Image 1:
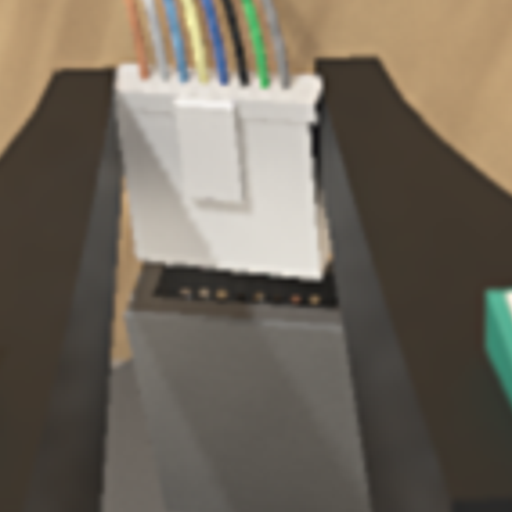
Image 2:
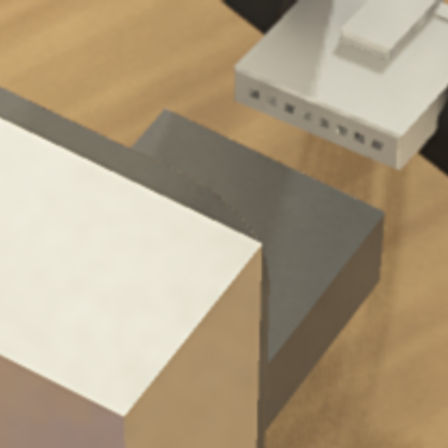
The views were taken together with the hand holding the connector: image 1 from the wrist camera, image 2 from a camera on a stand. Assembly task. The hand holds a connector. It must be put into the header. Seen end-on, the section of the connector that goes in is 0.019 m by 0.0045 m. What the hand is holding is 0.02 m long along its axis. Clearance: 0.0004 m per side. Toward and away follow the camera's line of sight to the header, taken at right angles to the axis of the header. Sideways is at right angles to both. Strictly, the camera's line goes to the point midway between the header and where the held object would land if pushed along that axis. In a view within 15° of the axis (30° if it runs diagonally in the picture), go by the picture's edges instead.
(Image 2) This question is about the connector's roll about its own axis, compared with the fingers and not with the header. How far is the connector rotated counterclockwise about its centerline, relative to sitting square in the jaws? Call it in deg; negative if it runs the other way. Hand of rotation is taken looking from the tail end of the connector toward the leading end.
-18
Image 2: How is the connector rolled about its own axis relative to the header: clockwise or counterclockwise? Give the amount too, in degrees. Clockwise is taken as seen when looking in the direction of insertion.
clockwise, 4°
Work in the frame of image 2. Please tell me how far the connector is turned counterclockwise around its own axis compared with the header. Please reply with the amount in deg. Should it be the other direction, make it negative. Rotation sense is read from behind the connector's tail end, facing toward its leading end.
-4
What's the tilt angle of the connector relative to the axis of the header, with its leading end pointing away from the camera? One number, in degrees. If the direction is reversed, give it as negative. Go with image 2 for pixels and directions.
-6
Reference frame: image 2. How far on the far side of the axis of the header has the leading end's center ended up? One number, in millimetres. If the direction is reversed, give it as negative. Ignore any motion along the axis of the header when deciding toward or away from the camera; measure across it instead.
-3.4
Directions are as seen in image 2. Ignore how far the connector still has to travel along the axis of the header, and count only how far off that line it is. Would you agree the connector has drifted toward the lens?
Yes
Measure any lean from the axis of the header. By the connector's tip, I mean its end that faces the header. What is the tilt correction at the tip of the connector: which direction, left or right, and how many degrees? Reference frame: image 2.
Right, 3°
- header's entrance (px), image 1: [247, 285]
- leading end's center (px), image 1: [233, 257]
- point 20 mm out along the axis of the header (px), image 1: [224, 136]
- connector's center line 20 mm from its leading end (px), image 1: [214, 86]
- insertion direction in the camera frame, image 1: [0.13, 0.86, 0.50]
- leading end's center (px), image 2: [315, 119]
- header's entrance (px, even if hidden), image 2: [274, 192]
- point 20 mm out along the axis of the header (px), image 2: [376, 67]
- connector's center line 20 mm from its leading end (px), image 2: [414, 13]
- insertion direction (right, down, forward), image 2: [-0.47, 0.69, -0.54]
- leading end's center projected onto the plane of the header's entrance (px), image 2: [276, 167]
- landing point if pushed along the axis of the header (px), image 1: [241, 310]
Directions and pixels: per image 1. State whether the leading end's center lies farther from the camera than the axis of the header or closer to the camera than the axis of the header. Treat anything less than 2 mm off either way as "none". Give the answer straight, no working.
closer
